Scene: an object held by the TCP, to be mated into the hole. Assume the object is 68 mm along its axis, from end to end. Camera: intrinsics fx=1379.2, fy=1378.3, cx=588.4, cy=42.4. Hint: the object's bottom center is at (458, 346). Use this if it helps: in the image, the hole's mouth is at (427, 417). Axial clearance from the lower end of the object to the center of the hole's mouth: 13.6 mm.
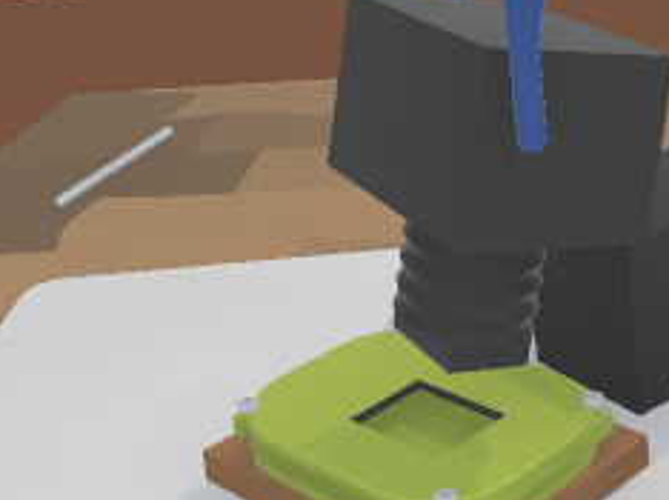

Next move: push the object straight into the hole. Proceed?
Not yet. Swing the object's back end 14° left and 5° towards the camera, pivoting on its bottom. Turn it 16° counterclockwise, as seen from its back end. Shift the object 7.8 mm left and 2.1 mm towards the camera. Then push it straight in.
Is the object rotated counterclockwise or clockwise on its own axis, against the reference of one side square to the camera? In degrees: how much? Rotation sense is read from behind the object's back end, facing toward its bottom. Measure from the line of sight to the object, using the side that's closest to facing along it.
32° counterclockwise
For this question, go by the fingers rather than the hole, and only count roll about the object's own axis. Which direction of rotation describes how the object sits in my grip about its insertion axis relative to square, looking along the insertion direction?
Counterclockwise
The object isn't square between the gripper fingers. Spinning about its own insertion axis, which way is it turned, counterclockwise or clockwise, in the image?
counterclockwise
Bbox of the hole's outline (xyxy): [349, 379, 506, 459]
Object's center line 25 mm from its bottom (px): (475, 229)
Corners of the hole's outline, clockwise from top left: (349, 419), (418, 379), (506, 414), (437, 459)
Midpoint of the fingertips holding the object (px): (493, 108)
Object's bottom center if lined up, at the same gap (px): (420, 356)
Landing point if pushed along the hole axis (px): (464, 406)
